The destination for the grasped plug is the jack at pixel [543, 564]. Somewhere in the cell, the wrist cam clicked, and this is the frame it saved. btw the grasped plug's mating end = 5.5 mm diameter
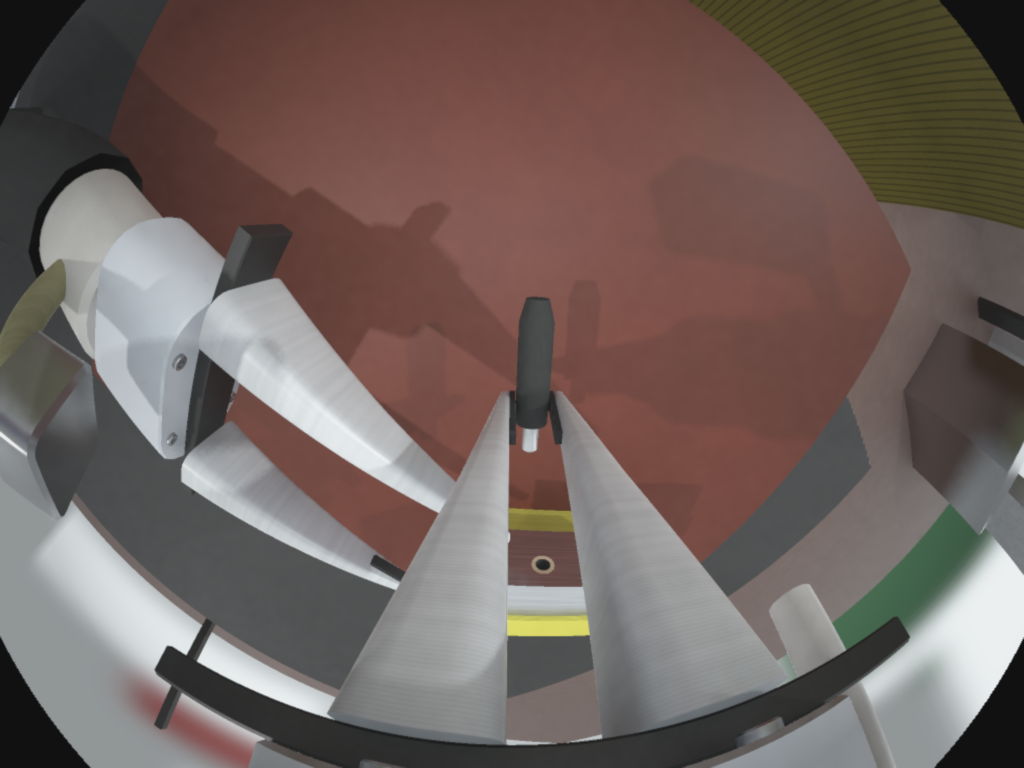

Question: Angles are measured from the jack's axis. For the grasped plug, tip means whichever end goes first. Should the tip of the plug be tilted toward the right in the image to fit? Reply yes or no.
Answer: no
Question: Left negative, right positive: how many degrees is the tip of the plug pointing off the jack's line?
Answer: 4°
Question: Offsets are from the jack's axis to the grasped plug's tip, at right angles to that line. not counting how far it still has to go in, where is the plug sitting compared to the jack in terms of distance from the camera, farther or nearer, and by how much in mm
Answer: farther, 15.2 mm
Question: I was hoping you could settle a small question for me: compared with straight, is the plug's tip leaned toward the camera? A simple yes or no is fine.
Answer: Yes
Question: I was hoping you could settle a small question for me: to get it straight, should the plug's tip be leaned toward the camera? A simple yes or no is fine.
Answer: No
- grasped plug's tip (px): (529, 449)
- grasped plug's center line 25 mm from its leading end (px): (533, 382)
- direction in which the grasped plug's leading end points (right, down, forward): [-0.03, 0.93, 0.38]
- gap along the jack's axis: 4.24 cm
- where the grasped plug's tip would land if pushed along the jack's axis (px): (517, 531)
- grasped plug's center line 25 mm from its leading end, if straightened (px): (538, 383)
